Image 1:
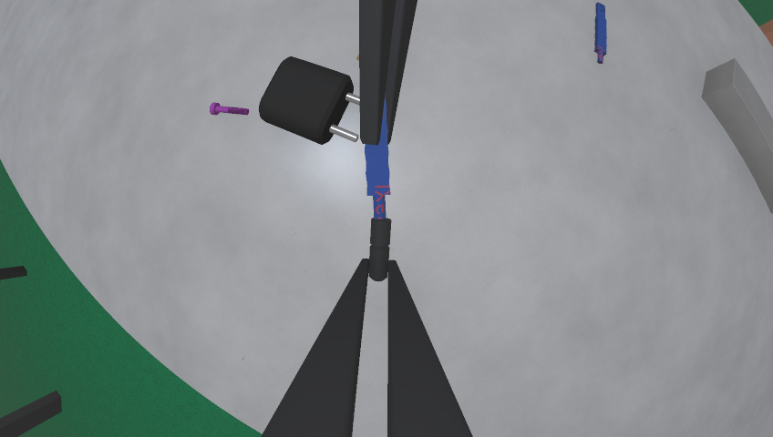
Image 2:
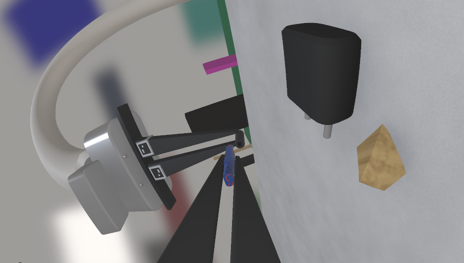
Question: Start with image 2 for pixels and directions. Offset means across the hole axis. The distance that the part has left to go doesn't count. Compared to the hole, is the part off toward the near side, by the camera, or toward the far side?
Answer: Toward the far side, 2 mm.

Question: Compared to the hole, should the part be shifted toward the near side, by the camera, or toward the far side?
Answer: Toward the near side, 2 mm.

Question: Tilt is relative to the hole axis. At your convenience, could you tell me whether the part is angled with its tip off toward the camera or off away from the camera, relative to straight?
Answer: Away

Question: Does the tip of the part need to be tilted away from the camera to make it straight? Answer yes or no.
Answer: no

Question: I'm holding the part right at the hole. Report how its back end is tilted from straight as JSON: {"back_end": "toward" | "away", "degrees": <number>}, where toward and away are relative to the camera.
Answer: {"back_end": "toward", "degrees": 7}

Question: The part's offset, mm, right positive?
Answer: -7 mm

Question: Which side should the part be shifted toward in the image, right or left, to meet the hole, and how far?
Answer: Right, 7 mm

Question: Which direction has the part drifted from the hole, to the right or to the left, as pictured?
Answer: It has drifted to the left.
